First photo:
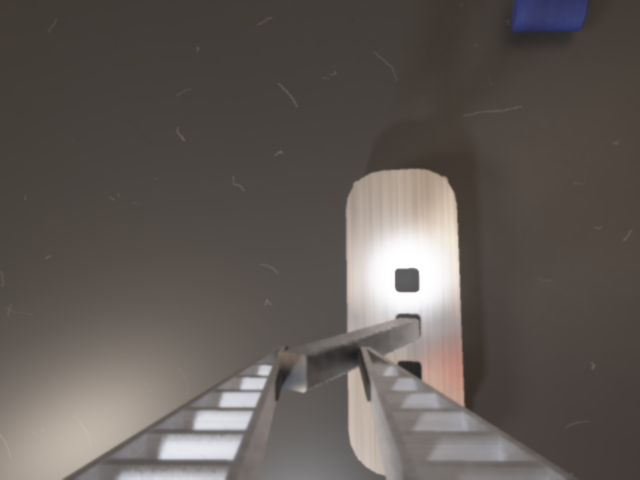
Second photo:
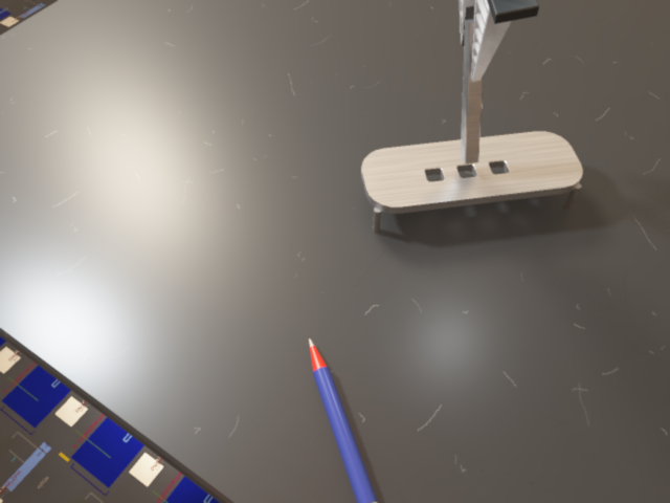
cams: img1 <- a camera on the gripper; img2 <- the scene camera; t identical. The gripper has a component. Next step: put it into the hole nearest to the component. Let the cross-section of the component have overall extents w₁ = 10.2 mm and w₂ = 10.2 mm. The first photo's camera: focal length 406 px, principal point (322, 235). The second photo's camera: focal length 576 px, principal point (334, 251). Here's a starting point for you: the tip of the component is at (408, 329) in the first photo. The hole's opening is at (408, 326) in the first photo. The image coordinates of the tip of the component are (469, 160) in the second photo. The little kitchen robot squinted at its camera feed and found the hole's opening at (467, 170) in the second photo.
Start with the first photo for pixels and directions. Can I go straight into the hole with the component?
No. Swing the component's rear end 22° to the right, pivoting on its tip. Then slide it straight in.
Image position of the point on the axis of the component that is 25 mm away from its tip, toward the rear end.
(385, 337)
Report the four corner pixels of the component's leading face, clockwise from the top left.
(397, 317), (418, 318), (419, 341), (398, 339)
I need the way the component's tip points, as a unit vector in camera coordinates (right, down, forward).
[0.55, 0.06, 0.83]
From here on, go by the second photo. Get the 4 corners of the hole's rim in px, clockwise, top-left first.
(456, 165), (473, 163), (477, 175), (460, 177)
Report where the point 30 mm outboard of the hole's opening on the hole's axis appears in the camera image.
(475, 137)
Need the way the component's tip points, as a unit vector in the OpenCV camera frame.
[0.09, 0.84, 0.54]
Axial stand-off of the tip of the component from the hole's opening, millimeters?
10.0 mm
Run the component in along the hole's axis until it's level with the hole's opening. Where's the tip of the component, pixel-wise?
(466, 170)
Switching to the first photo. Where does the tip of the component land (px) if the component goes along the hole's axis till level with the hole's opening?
(408, 326)
